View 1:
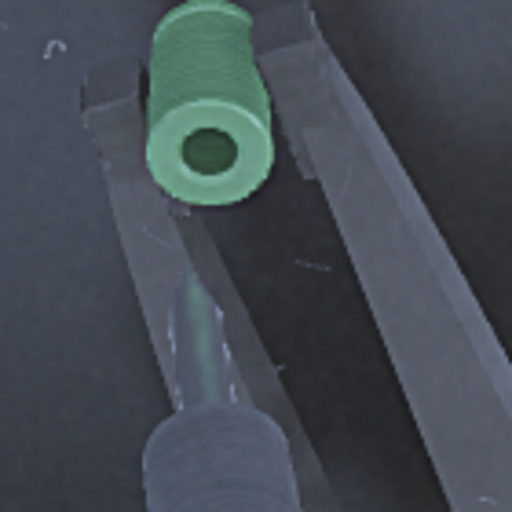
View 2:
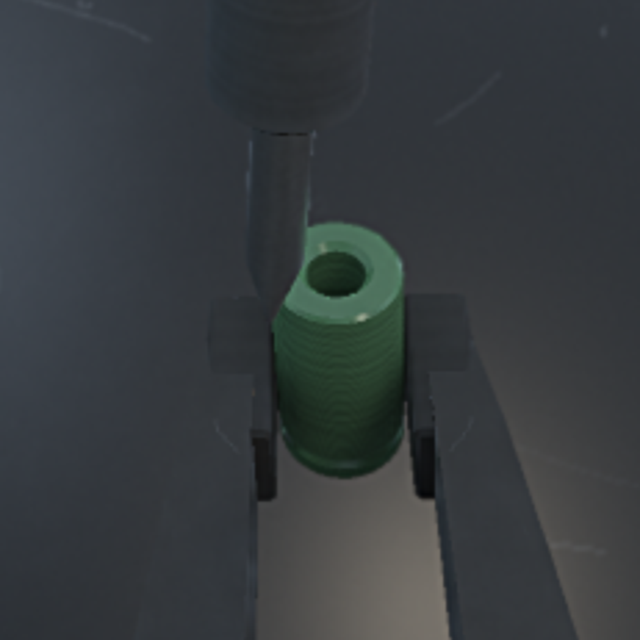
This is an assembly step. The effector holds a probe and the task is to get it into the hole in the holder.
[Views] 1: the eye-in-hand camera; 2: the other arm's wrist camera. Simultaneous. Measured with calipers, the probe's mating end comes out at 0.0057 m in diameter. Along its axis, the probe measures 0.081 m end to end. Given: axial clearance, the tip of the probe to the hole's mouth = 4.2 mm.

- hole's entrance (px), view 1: (209, 155)
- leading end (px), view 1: (187, 267)
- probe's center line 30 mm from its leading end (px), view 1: (216, 460)
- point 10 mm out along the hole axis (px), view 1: (209, 209)
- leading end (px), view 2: (270, 319)
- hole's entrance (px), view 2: (335, 268)
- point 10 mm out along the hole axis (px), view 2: (332, 195)
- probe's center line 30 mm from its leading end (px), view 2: (285, 75)
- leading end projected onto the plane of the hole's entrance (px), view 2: (272, 350)
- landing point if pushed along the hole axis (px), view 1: (187, 244)

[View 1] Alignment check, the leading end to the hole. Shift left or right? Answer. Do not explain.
right

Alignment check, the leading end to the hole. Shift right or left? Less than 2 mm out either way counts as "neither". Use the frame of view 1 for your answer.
right

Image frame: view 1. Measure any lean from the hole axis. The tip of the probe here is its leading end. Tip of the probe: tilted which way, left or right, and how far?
6° to the left

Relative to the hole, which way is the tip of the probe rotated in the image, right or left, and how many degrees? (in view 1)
Left, 6 degrees

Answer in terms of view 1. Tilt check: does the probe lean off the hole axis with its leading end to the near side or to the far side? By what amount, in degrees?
0°

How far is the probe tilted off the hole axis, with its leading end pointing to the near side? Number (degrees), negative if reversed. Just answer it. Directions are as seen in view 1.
0

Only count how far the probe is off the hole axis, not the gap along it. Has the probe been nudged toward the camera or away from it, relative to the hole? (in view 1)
Away from it

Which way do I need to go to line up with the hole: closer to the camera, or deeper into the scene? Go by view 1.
Closer to the camera.

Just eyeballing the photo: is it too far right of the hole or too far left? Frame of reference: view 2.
It's too far left.

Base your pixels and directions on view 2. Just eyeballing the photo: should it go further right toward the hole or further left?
It should go further right.
